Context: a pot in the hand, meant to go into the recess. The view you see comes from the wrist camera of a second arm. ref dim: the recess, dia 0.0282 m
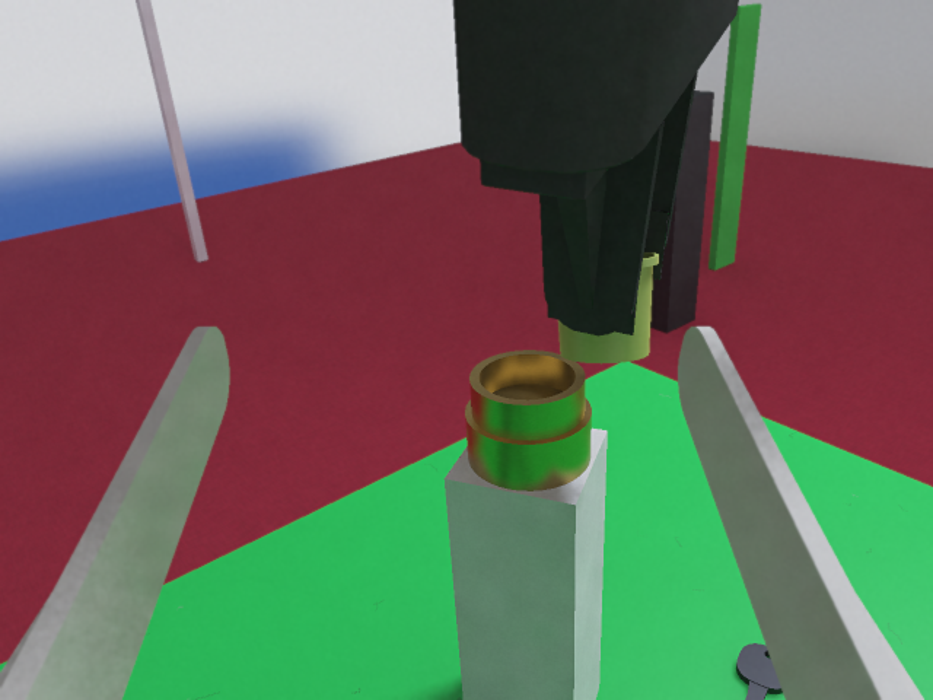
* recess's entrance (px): (526, 375)
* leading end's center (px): (604, 353)
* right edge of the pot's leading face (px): (648, 352)
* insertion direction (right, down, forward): [0.06, 0.89, 0.44]
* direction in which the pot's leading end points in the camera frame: [0.06, 0.97, 0.22]
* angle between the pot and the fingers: 25 degrees
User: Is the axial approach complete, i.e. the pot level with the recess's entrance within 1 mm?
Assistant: no
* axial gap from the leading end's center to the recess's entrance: 11 mm
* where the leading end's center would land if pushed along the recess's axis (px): (603, 387)
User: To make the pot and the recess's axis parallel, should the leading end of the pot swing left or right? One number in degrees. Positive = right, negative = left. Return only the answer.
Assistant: -2
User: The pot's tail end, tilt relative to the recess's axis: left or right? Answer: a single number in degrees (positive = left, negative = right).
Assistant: +2
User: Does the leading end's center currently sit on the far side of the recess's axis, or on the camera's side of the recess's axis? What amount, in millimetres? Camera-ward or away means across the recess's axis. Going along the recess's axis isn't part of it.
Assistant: camera's side, 6 mm
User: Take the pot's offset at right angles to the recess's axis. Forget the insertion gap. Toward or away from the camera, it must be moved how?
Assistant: Away from the camera
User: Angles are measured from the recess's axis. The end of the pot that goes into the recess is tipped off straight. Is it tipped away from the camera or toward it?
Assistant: toward
